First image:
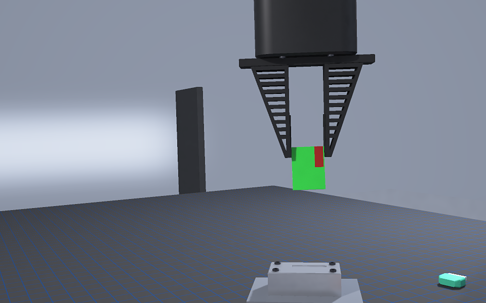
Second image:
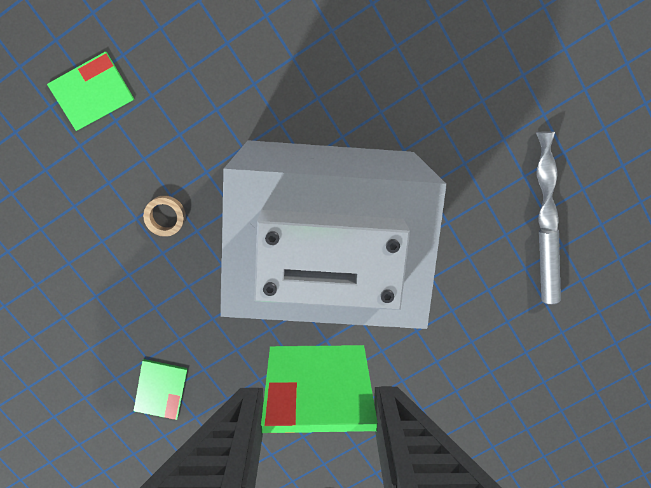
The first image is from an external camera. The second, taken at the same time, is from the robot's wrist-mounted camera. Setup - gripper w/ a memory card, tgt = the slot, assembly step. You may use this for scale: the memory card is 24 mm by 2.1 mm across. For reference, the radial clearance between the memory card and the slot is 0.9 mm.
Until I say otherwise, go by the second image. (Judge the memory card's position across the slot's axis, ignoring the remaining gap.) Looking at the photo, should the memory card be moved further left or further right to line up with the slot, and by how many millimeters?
Further right, 1.1 mm
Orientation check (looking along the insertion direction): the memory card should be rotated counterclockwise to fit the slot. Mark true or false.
False
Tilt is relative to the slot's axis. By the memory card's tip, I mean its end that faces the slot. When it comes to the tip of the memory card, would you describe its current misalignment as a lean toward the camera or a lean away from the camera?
Toward
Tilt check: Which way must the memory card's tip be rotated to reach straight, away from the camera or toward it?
The tip must be rotated 3° away from the camera.
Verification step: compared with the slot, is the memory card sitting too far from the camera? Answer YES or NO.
NO
